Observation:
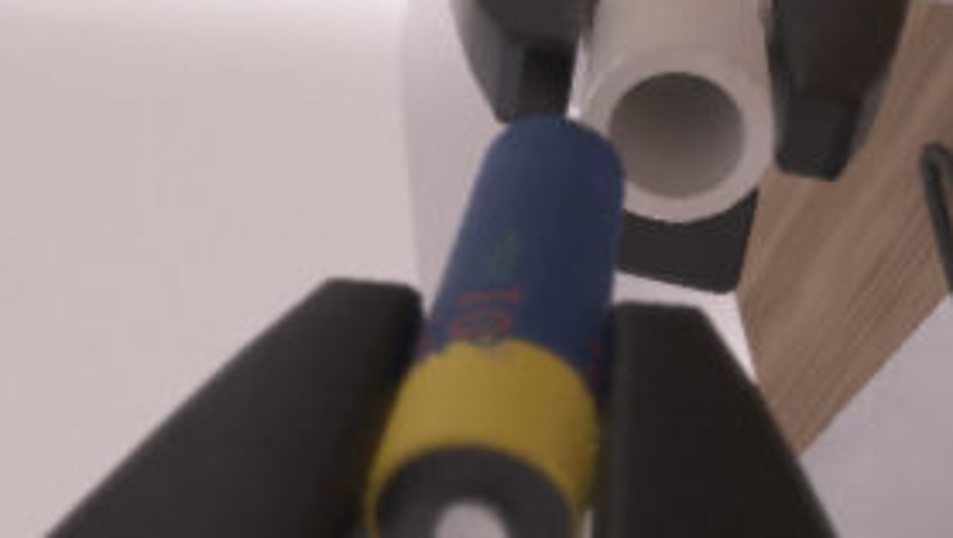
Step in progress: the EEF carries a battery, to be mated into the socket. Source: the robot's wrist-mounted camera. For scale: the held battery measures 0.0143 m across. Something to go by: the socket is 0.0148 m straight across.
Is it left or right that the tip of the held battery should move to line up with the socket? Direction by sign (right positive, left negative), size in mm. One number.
+12.0
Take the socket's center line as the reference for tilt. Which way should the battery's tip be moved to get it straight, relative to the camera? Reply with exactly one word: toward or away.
toward
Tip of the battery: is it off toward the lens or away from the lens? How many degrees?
Away from the lens, 3°
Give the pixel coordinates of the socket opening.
(676, 137)
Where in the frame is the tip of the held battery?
(553, 181)
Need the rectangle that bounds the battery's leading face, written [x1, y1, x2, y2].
[480, 113, 626, 244]
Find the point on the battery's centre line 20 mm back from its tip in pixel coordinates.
(529, 286)
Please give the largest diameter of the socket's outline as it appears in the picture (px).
140
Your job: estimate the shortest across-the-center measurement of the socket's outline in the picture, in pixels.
126
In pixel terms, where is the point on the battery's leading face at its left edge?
(480, 173)
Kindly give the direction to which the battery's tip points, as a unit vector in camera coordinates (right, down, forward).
[0.02, -0.54, 0.84]
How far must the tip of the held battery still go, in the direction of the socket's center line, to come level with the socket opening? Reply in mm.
10.9 mm
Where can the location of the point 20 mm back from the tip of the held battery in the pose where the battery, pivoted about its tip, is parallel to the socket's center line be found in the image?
(533, 295)
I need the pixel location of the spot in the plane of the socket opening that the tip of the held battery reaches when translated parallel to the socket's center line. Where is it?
(562, 131)
